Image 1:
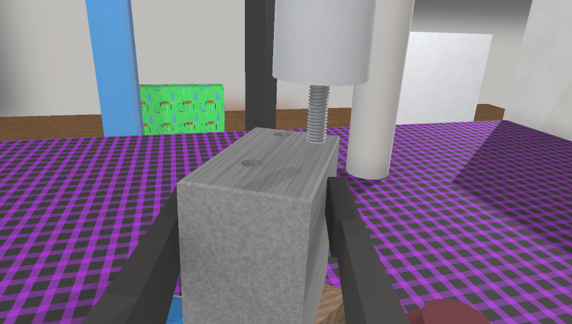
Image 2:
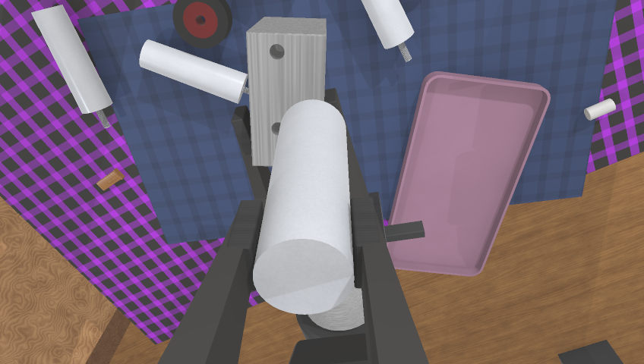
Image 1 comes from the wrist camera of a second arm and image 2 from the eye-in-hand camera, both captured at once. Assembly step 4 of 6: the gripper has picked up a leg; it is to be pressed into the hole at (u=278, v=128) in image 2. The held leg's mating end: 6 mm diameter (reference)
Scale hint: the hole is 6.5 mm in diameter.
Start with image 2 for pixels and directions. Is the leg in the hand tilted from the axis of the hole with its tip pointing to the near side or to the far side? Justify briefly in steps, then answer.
If it were straight, the leg would be seen about 18° from end-on
It's seen about 21° from end-on
Its tail end leans 21 - 18 = 3° to the far side, so its tip points to the near side
Final answer: Near side

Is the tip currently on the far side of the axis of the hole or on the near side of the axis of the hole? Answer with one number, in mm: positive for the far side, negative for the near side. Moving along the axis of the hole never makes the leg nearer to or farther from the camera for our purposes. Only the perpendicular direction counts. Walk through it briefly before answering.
Image 2: tip at (314, 113), hole at (278, 128)
Image 1: tip at (315, 140), hole at (252, 163)
Let g be the gap along the axis, d the offset away from image 2's camera, and s the offset to the right in image 2
s ≈ 14.8 mm
In image 2 it looks -10.9 mm out along the axis: 0.35 g + 0.93 d - 0.1 s = -10.9
In image 1 it looks 7.1 mm out along the axis: 0.94 g - 0.29 d - 0.15 s = 7.1
Solving: g = 6.1 mm, d = -12.4 mm
Final answer: -12.4

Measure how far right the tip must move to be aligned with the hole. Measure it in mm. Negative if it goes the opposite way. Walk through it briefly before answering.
Tip at (314, 113), hole at (278, 128)
Gap along the axis ≈ 6.1 mm
Pushed straight in, it lands at (314, 109)
Its miss has a component of 32.0 px right
Scale that way ≈ 2.16 px/mm
Offset = 32.0 / 2.16 = 14.8 mm
Final answer: -14.8
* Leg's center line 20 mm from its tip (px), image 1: (320, 73)
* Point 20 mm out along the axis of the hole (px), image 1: (253, 94)
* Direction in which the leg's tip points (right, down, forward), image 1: [-0.03, 0.92, 0.38]
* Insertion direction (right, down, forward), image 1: [-0.05, 0.95, 0.32]
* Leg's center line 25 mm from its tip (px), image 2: (312, 137)
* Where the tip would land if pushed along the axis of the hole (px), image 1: (314, 160)

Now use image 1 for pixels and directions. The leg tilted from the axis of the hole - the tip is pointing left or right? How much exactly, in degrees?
1 deg right
